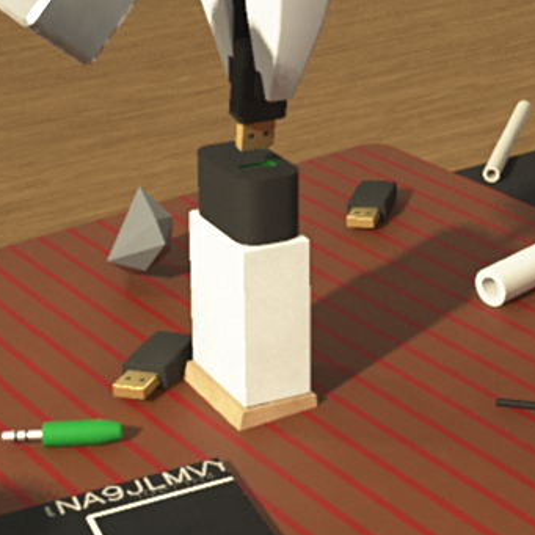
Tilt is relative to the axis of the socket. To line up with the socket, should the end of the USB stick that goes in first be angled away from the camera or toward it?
toward
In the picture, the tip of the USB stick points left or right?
left
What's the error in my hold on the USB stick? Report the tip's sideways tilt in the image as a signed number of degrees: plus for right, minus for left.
-5°
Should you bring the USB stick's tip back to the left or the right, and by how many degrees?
The right, 5°
